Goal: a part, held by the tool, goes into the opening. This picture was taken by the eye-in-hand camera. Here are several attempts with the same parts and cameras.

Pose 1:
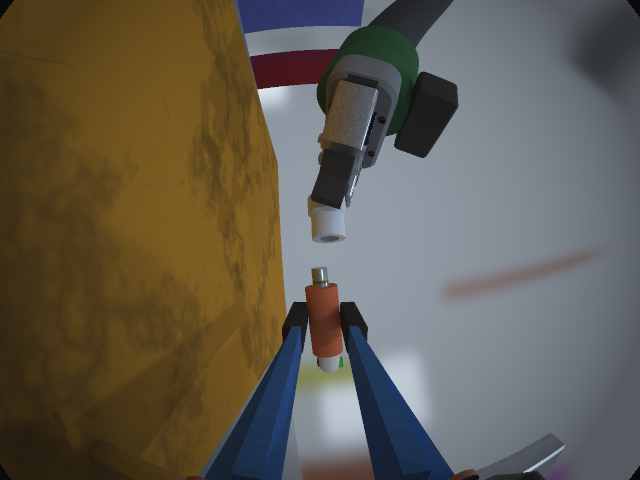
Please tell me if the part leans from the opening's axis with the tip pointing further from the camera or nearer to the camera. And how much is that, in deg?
15° nearer
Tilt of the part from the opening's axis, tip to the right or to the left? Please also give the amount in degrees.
3° left
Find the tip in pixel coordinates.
(319, 267)
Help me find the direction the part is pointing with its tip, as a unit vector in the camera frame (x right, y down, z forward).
[-0.10, -0.99, 0.00]

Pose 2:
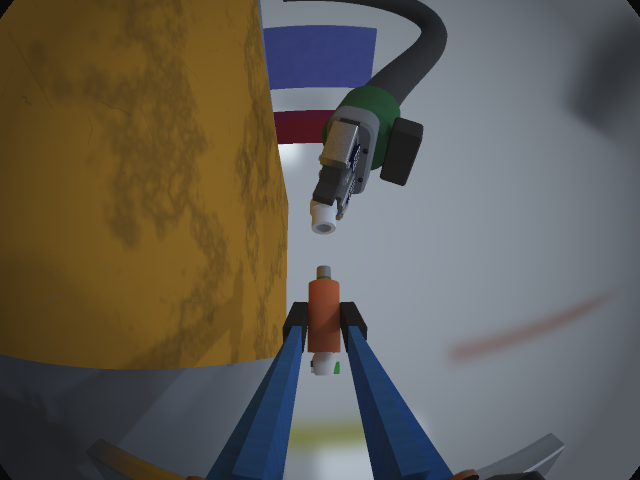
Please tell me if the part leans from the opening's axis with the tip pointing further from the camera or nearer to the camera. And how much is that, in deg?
0°
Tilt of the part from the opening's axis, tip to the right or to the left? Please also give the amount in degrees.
0°
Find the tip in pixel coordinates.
(323, 268)
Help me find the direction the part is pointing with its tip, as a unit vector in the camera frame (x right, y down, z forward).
[0.00, -0.87, 0.49]

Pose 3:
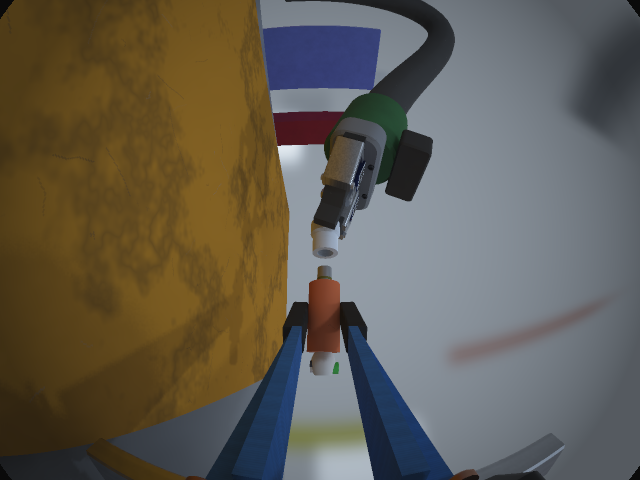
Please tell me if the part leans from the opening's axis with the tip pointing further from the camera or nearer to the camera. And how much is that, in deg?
0°
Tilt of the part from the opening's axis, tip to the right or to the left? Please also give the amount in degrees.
0°
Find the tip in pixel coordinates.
(324, 268)
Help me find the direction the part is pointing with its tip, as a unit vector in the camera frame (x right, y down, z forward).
[0.02, -0.87, 0.49]

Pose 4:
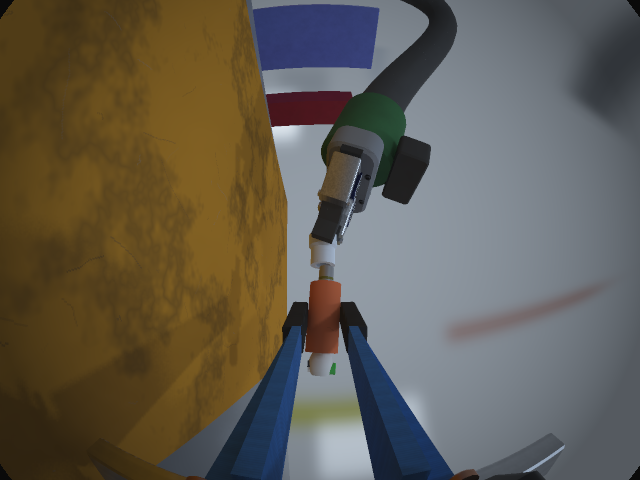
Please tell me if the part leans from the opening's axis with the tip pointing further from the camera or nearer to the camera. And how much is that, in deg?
1° further
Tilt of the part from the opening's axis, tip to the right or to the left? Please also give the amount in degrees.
4° right
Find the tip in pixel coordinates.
(326, 267)
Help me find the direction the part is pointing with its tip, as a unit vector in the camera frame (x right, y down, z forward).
[0.07, -0.91, 0.41]

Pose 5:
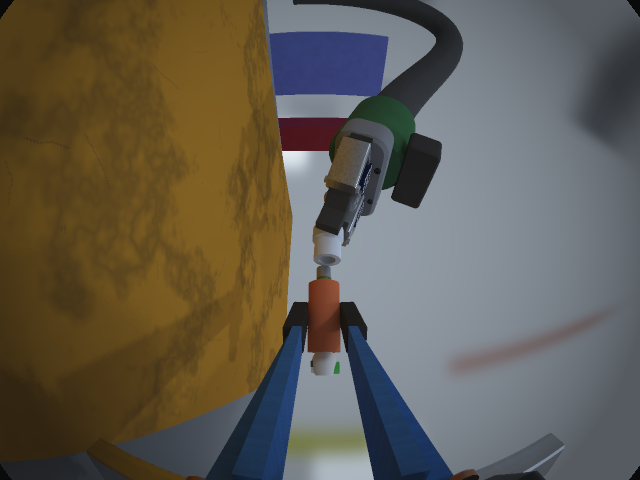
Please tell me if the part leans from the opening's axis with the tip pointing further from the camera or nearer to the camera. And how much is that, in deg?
2° nearer
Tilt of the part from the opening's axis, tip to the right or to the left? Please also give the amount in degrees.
2° left
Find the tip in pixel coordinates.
(323, 268)
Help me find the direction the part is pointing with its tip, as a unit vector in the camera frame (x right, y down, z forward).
[0.00, -0.87, 0.49]

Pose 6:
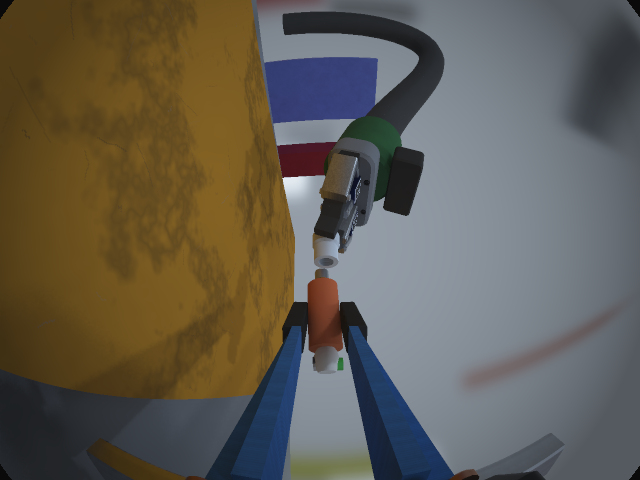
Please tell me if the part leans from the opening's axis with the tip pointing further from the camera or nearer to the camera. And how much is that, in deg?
6° further
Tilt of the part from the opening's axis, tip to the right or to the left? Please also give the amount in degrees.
3° left
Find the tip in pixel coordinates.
(321, 272)
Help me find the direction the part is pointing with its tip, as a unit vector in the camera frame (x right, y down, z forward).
[-0.04, -0.73, 0.68]

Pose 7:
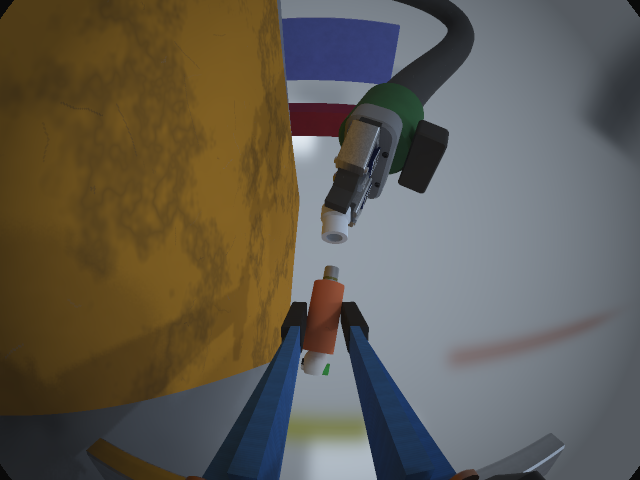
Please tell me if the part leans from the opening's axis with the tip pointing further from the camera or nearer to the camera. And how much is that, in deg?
2° nearer
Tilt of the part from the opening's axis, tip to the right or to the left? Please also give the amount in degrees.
6° right
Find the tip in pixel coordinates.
(332, 268)
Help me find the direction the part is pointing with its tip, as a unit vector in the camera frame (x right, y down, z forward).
[0.18, -0.89, 0.43]

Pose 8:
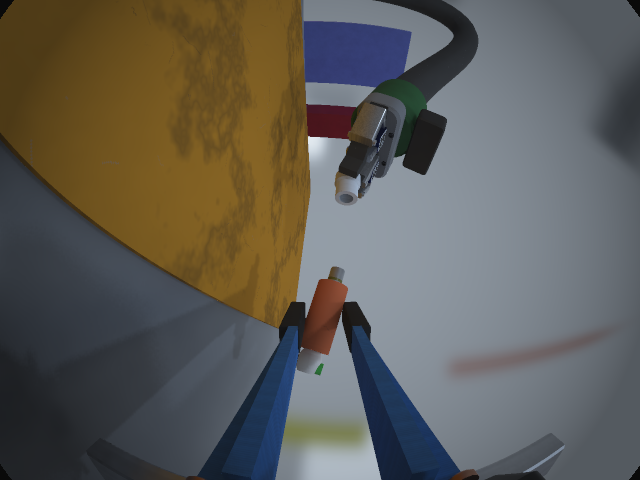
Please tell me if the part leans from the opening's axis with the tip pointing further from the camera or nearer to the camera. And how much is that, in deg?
1° nearer
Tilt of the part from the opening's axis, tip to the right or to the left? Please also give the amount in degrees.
10° right
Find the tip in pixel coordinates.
(338, 269)
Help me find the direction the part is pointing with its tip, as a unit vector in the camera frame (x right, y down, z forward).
[0.30, -0.84, 0.44]
